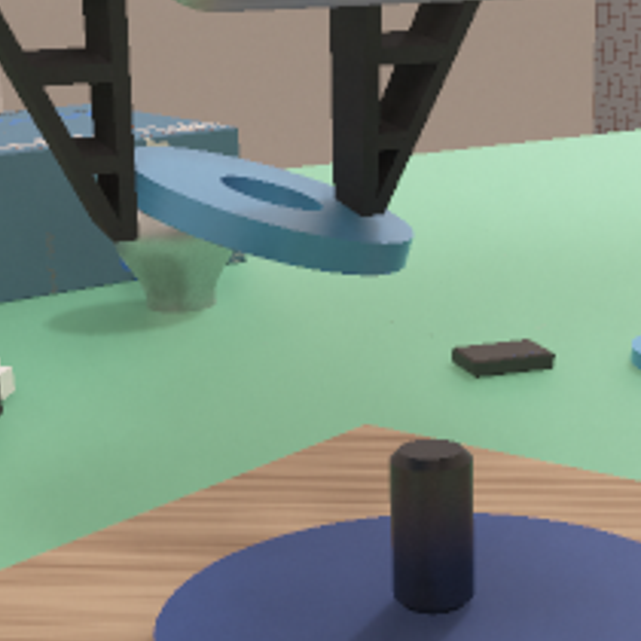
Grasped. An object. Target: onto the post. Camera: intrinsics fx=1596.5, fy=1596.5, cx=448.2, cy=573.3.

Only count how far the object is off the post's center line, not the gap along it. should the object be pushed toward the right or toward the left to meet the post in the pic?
toward the right

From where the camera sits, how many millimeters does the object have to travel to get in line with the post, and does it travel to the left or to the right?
23.7 mm, to the right

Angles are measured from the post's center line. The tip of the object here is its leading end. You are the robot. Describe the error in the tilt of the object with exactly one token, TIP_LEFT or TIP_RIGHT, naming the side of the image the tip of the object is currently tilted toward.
TIP_LEFT

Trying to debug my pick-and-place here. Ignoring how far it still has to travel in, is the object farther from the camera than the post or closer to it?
Closer

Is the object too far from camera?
No
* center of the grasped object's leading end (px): (264, 225)
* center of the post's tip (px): (430, 448)
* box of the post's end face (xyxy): [398, 438, 463, 459]
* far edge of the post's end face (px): (428, 438)
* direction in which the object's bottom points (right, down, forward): [-0.28, 0.89, 0.37]
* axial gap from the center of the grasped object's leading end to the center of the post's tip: 36.7 mm
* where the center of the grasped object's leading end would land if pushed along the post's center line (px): (278, 465)
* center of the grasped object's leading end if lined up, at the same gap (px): (425, 214)
